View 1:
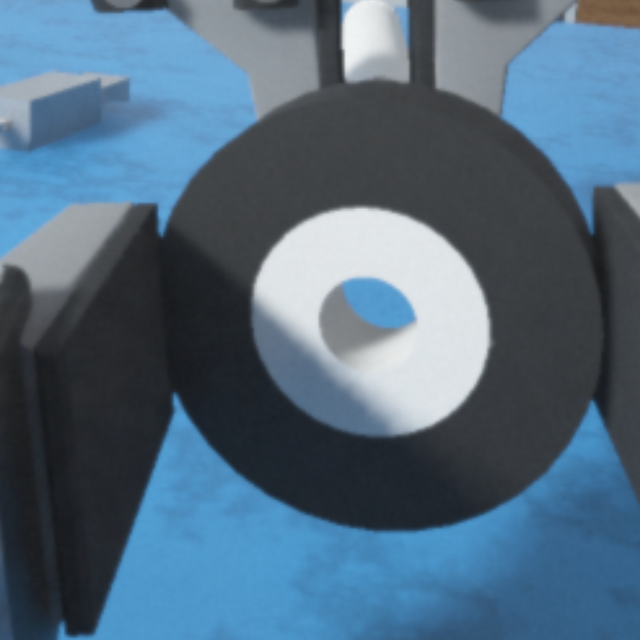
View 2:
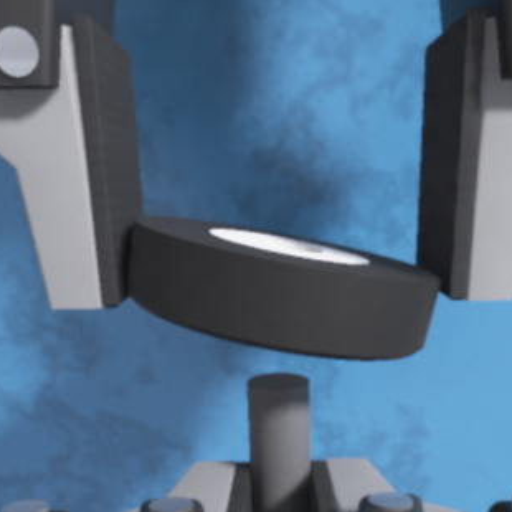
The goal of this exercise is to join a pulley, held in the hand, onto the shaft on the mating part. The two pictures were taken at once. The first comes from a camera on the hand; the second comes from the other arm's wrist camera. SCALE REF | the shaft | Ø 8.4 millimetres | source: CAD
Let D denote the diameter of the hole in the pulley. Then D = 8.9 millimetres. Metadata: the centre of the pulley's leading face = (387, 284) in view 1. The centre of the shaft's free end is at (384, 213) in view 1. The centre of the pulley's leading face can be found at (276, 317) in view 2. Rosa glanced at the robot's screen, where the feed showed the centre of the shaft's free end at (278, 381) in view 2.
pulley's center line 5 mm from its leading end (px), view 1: (377, 304)
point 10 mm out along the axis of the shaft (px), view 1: (386, 246)
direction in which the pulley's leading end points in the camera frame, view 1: [0.20, -0.21, 0.96]
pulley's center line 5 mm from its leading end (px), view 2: (283, 280)
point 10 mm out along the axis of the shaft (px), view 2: (276, 306)
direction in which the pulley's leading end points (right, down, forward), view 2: [-0.18, 0.93, 0.32]
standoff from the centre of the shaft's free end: 7.7 mm
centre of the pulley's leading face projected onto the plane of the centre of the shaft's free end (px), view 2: (278, 371)
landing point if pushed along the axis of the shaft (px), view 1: (385, 256)

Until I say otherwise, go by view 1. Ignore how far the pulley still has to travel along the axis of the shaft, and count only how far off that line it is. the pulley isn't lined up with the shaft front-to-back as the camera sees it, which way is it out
back, away from the camera

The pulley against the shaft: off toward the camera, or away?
away

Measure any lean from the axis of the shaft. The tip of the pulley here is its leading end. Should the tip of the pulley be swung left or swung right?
It should be swung left.

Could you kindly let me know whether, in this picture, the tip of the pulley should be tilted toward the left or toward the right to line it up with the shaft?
The tip should be tilted toward the left.

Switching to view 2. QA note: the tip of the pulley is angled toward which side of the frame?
Left

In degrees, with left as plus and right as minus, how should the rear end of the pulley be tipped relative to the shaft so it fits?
+12°
